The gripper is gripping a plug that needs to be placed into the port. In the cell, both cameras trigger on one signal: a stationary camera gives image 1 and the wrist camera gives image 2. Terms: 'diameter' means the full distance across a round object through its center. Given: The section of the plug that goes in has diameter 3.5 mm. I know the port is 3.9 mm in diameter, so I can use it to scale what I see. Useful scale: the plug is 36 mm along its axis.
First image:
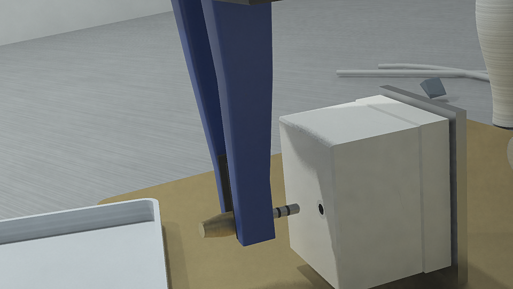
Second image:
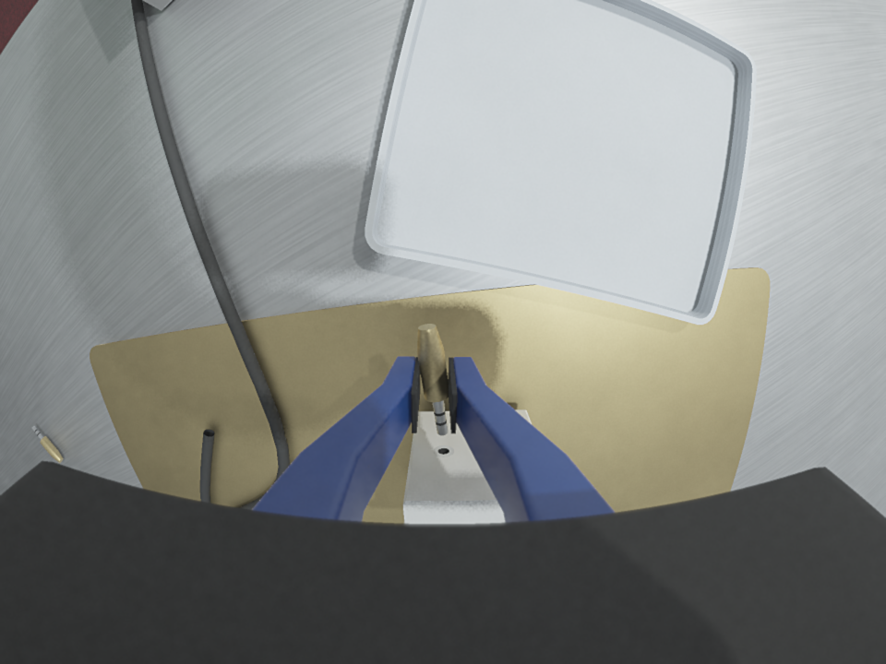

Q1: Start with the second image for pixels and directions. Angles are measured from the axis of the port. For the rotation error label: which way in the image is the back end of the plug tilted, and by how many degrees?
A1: Left, 6.2°

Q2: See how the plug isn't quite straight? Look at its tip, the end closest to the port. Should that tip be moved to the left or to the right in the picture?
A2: Left

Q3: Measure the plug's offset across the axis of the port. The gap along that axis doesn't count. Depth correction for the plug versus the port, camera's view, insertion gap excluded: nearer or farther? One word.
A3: farther

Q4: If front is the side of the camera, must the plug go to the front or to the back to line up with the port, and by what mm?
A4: To the back, 3 mm.

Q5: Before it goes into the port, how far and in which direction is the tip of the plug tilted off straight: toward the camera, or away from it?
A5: 3.8° away from the camera

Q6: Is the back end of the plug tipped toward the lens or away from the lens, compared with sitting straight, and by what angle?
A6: Toward the lens, 3.8°

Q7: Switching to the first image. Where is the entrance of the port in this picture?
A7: [321, 209]

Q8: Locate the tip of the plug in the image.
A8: [298, 208]

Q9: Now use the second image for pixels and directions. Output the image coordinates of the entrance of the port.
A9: [443, 451]

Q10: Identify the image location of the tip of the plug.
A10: [442, 433]

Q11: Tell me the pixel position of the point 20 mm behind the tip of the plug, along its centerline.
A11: [434, 377]

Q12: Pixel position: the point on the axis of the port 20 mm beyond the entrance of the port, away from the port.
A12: [442, 397]

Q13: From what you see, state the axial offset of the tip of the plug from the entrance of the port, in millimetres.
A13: 9 mm

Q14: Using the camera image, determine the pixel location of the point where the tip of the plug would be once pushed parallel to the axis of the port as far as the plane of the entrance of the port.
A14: [443, 455]

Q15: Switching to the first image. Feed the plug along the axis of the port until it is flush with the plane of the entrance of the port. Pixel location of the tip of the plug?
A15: [320, 202]
